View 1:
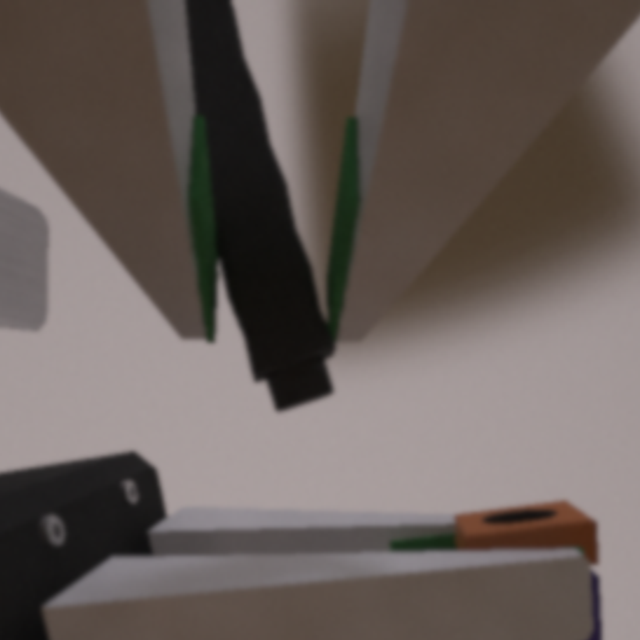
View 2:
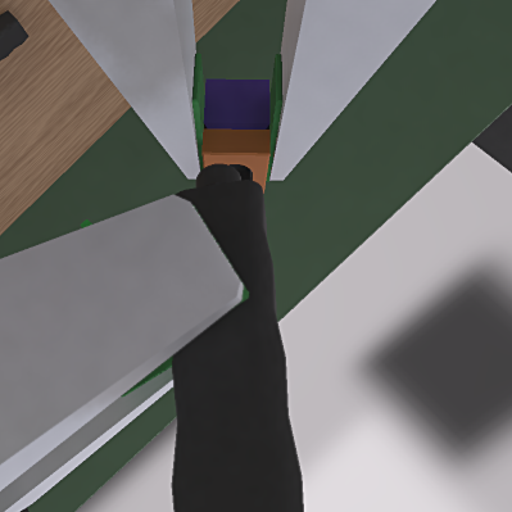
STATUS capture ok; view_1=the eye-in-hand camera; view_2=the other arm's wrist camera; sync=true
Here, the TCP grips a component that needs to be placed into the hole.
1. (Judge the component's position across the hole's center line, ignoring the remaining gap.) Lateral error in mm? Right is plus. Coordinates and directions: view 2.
-3.0 mm
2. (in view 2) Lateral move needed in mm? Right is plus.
3.0 mm
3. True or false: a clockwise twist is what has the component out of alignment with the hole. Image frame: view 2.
False
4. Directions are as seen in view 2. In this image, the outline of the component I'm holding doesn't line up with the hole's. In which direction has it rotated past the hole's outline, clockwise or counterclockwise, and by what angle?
Counterclockwise, 9°.
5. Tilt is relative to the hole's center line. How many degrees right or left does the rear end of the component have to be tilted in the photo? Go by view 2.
5° left.
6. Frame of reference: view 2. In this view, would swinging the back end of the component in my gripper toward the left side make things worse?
No
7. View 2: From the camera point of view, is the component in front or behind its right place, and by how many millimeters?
In front, 31.0 mm
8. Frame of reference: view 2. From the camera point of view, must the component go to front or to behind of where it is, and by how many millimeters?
To behind, 31.0 mm
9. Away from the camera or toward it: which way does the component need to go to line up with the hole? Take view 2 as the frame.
away
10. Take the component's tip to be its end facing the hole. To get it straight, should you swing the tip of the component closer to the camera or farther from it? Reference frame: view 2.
closer
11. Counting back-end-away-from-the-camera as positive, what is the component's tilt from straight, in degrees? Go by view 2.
-10 degrees
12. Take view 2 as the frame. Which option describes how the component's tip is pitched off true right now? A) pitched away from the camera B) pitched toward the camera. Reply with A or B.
A
